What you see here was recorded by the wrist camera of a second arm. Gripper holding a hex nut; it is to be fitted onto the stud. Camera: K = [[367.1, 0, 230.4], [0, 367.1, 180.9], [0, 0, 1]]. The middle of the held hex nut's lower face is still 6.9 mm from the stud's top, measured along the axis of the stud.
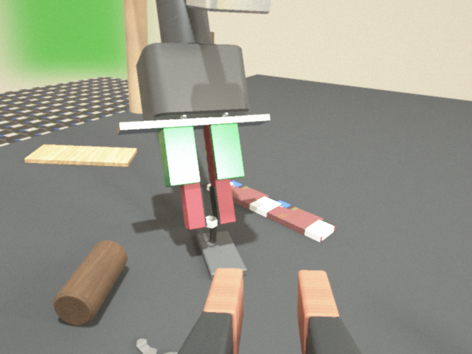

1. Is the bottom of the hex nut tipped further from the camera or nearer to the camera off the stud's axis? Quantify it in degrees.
Further, 2°
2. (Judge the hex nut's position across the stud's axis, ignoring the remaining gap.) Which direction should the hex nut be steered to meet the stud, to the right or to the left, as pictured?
It should be steered to the right.
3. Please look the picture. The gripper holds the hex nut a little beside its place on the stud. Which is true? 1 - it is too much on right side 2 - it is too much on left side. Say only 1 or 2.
2
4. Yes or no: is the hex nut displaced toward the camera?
Yes
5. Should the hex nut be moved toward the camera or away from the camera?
away from the camera
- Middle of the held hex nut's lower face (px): (210, 224)
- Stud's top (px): (213, 226)
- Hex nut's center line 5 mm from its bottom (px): (210, 219)
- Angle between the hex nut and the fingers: 29°
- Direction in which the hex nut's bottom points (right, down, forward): [-0.07, 0.89, 0.45]
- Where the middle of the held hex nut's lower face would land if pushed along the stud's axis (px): (210, 231)
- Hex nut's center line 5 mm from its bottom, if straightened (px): (210, 219)
